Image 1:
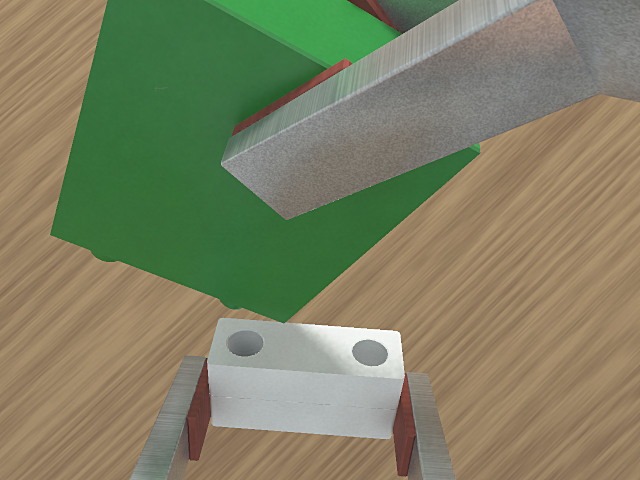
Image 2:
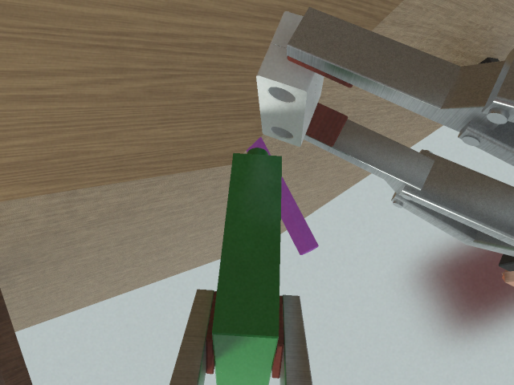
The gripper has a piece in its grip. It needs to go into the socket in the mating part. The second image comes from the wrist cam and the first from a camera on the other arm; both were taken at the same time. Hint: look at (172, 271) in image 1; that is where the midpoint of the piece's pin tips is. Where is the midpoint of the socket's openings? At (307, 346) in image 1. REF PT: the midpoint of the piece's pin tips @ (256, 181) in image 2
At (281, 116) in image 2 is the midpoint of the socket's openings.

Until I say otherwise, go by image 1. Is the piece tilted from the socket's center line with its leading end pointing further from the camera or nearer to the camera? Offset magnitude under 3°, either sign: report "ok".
further
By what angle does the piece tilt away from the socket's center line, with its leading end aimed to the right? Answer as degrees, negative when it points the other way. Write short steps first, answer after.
Leading end at (172, 271)
50 mm back along its center line: (252, 146)
If it were straight, that would be at (150, 66)
The difference has a component of 104.4 px to the right
At about 5.53 px/mm, that's 104.4 / 5.53 = 18.9 mm
Its tail end leans asin(18.9 / 50) = 22° that way, so its leading end points to the left
So: -22
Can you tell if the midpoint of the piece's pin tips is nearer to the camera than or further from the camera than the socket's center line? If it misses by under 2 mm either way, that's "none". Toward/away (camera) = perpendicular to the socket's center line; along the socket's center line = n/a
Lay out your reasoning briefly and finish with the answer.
Image 1: leading end at (172, 271), socket at (307, 346)
Image 2: leading end at (256, 181), socket at (281, 116)
Let g be the gap along the axis, d the offset away from image 1's camera, and s the offset to the right in image 1
s ≈ -32.9 mm
In image 1 it looks 15.6 mm out along the axis: 0.7 g + 0.71 d + 0.12 s = 15.6
In image 2 it looks 0.4 mm across the axis (right is positive): -0.95 d - 0.32 s = 0.4
Solving: g = 17.1 mm, d = 10.7 mm
So: further
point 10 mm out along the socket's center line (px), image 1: (309, 317)
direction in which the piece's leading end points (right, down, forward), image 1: [-0.48, 0.48, 0.73]
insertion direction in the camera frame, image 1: [-0.07, 0.82, 0.57]
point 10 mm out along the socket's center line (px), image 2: (271, 141)
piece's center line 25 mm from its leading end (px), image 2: (252, 229)
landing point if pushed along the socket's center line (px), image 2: (270, 145)
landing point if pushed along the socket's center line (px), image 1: (178, 322)
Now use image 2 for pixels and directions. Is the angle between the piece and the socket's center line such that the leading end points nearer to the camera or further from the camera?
further
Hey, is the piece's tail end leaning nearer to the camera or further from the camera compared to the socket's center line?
nearer
